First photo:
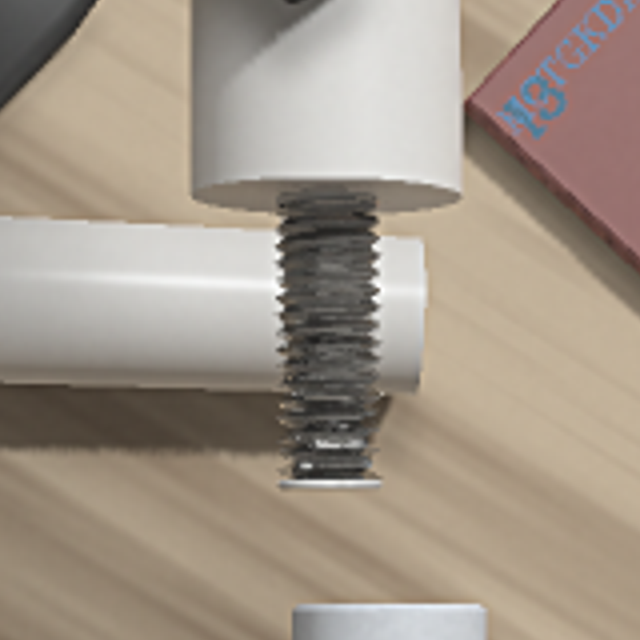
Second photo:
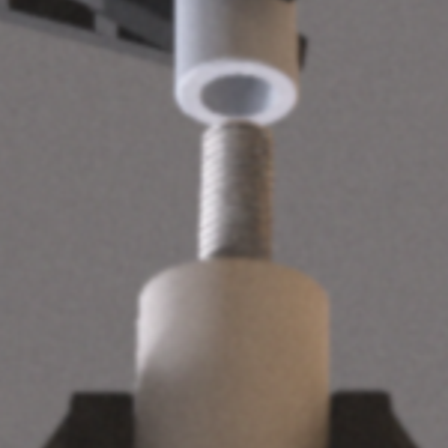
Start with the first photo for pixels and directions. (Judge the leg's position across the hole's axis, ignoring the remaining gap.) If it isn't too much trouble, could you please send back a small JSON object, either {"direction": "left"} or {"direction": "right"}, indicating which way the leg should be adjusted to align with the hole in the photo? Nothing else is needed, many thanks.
{"direction": "right"}
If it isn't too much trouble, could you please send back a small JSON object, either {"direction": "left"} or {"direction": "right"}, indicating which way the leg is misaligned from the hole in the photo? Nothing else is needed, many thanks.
{"direction": "left"}
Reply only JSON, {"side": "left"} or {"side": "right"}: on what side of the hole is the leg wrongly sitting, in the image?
{"side": "left"}
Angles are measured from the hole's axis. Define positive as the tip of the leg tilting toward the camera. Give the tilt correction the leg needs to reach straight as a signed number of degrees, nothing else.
2
